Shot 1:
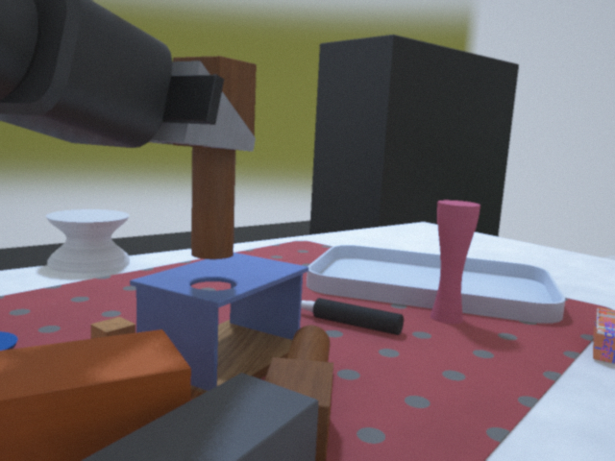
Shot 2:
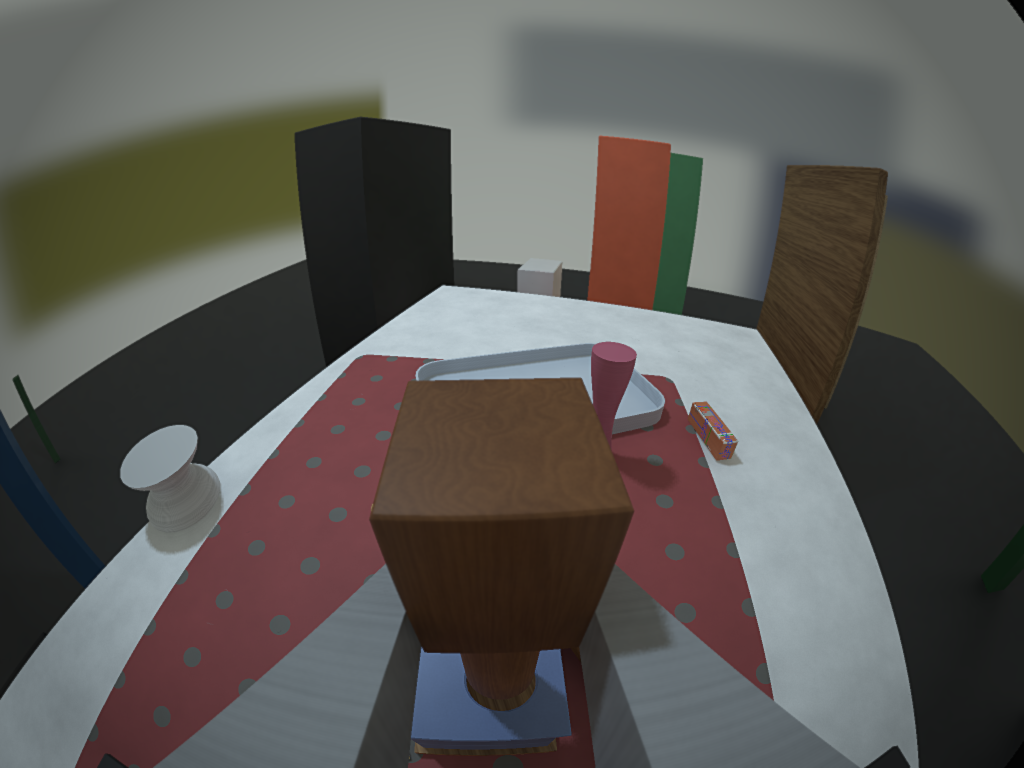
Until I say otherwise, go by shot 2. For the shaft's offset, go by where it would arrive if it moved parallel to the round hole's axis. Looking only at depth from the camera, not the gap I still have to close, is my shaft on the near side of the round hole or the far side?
It's on the near side.
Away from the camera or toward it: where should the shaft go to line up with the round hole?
Away from it
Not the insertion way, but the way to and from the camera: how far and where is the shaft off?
0.8 mm too close to the camera
